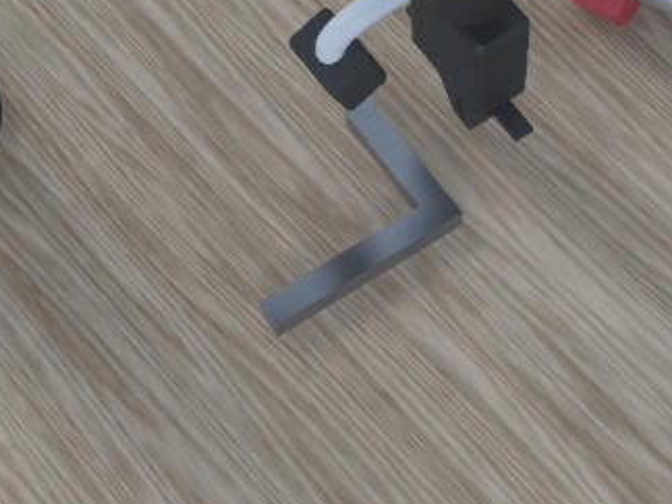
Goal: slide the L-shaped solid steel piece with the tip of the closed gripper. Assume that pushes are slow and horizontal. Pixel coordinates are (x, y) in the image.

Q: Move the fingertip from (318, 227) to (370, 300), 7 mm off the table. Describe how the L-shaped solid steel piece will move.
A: It slides, and turns counterclockwise by about 25° (seen from above).
